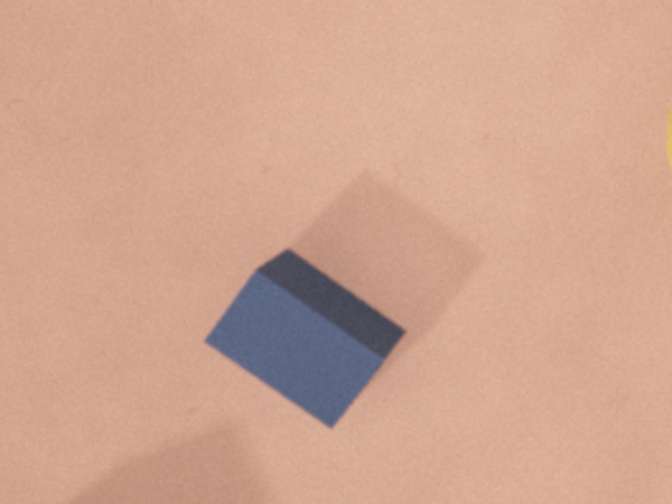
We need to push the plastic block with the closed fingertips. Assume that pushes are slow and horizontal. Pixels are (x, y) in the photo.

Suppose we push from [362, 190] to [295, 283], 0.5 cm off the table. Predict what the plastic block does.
It slides, and turns counterclockwise by about 35° (seen from above).
